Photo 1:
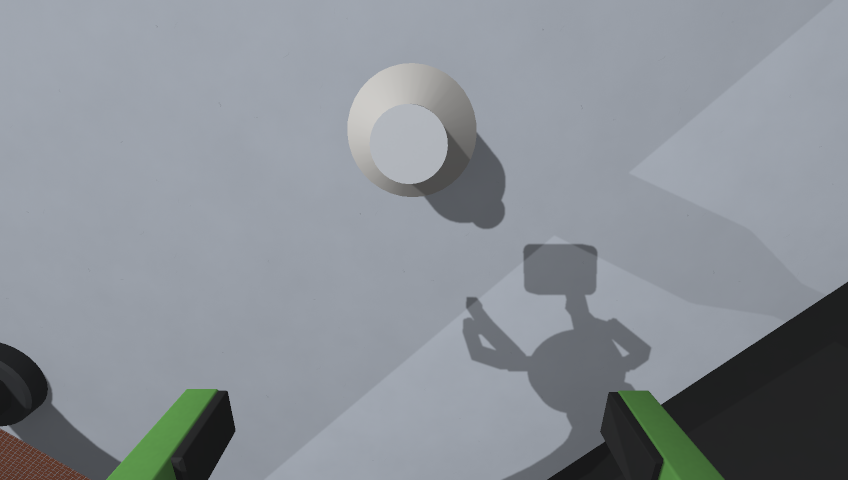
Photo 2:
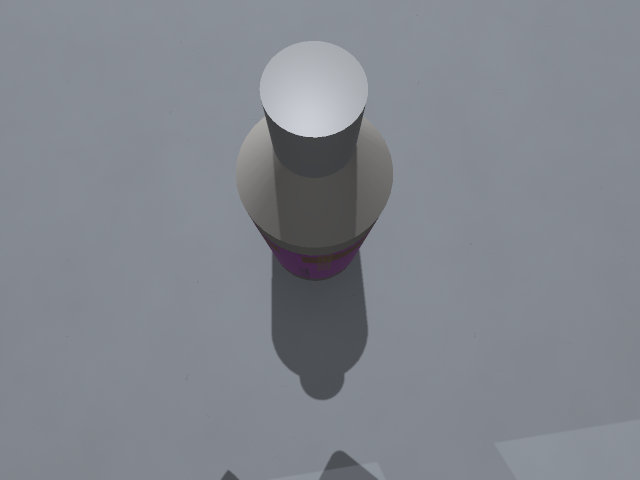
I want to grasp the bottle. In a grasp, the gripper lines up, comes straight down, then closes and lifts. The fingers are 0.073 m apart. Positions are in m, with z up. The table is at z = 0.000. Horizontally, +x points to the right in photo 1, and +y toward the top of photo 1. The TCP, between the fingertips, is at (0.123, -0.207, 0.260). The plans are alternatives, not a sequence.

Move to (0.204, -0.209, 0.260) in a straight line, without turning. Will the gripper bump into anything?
No.

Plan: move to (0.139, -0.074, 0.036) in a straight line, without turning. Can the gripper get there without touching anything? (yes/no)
yes

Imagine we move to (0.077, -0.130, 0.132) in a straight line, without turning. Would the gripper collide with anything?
Yes

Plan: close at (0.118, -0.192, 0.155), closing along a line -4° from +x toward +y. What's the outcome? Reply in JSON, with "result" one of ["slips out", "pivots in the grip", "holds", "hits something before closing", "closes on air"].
{"result": "closes on air"}

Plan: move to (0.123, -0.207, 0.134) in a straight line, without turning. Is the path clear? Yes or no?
Yes

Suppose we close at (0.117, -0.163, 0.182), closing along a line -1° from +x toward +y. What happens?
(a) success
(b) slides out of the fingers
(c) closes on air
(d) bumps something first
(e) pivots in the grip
c
